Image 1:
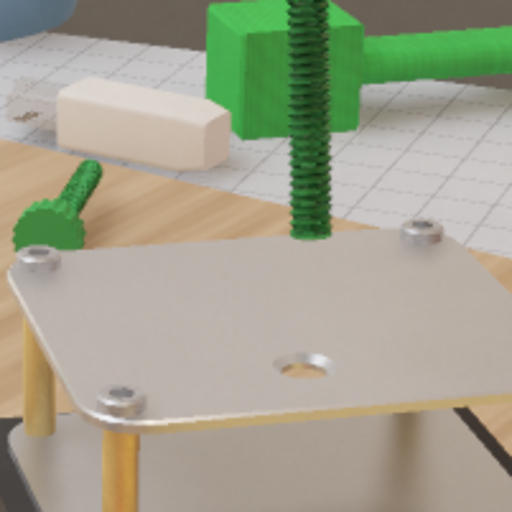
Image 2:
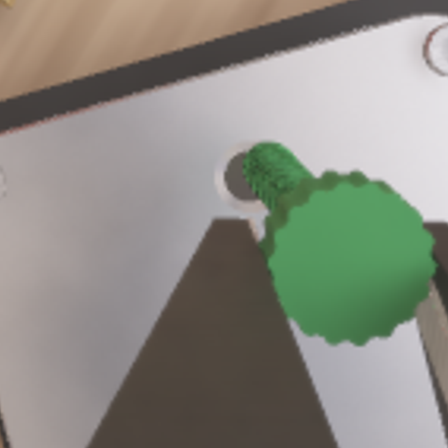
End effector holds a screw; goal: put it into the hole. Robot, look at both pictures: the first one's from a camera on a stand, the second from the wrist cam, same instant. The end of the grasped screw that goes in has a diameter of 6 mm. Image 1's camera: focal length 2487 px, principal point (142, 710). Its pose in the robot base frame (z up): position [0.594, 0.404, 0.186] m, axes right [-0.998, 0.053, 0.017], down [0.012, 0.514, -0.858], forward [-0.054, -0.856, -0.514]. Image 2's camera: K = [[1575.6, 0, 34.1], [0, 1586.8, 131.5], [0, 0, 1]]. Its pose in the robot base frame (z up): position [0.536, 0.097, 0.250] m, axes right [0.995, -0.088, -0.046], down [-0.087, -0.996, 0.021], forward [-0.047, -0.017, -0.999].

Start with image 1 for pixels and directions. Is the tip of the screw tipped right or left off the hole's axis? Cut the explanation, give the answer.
Right

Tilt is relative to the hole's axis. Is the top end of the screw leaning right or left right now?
Left

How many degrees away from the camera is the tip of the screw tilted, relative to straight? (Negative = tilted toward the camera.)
-8°

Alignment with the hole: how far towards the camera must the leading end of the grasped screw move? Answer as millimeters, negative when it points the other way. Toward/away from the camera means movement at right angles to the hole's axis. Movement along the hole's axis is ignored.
-2.2
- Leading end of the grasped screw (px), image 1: (311, 236)
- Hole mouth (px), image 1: (304, 365)
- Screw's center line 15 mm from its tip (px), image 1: (309, 122)
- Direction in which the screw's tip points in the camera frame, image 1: [0.04, 0.92, 0.38]
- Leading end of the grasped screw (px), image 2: (267, 165)
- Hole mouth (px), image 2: (250, 176)
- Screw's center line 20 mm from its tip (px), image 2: (299, 203)
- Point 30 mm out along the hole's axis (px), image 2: (276, 190)
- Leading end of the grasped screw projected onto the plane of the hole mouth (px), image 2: (251, 159)
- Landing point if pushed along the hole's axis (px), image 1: (303, 372)

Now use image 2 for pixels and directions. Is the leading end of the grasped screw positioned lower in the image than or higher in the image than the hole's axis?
Higher
